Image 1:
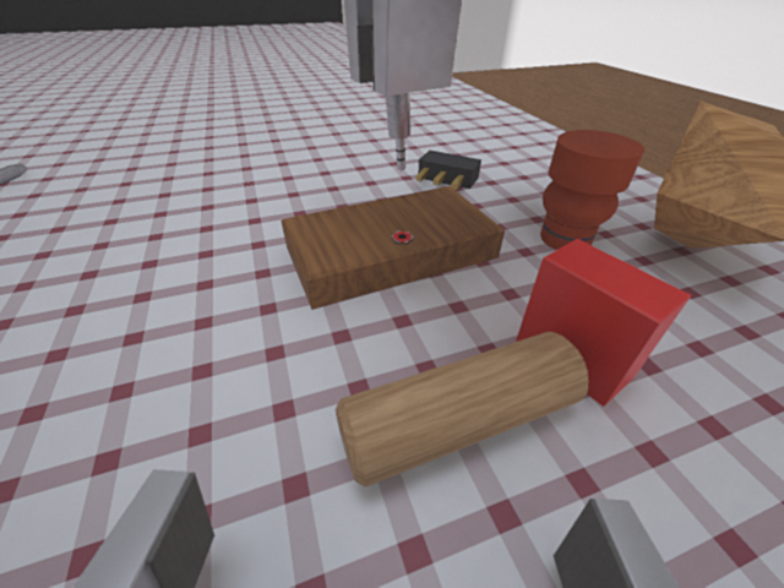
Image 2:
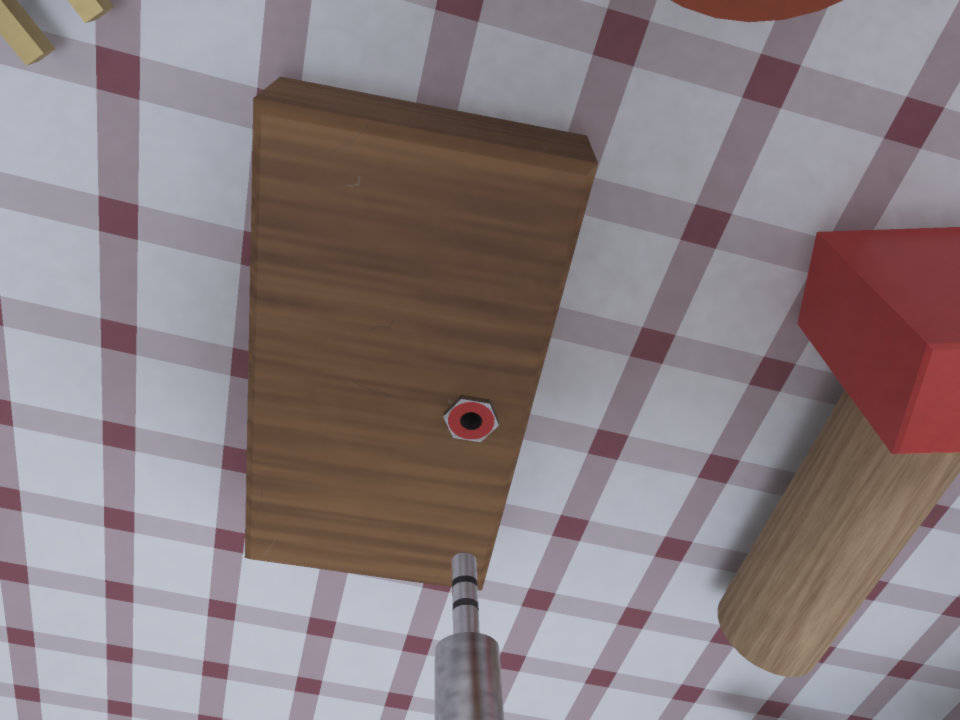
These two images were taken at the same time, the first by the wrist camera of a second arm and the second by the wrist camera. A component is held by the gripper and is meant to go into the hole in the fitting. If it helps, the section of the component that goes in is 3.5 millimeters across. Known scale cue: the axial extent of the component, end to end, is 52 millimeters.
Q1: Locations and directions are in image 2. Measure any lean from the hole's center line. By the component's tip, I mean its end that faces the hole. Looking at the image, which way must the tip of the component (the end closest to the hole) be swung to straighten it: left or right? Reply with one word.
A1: right

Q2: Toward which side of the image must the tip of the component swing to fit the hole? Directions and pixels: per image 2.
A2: Right

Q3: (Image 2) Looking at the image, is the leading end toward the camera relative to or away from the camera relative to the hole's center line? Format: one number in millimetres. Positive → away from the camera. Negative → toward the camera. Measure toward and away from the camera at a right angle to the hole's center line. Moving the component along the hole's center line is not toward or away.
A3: 1.1

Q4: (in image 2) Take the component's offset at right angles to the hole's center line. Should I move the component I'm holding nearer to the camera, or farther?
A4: I should move it nearer.

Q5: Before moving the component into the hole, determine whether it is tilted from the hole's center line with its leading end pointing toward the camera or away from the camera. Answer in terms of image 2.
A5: toward

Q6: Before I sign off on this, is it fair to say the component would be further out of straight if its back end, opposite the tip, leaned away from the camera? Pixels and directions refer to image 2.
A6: Yes
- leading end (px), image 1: [401, 169]
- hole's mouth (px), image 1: [402, 236]
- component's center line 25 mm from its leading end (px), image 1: [397, 101]
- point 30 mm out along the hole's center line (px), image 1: [404, 171]
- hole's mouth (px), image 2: [471, 421]
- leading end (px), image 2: [463, 557]
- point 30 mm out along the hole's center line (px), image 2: [465, 546]
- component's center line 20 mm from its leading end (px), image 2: [468, 695]
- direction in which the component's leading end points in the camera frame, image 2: [-0.05, -0.63, 0.77]
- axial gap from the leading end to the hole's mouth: 31.0 mm
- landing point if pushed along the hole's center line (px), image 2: [469, 425]
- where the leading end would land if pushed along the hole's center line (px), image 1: [400, 237]

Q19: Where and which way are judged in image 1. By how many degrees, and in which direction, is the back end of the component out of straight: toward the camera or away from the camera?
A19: 7°, toward the camera

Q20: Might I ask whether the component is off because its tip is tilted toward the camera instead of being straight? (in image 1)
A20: No
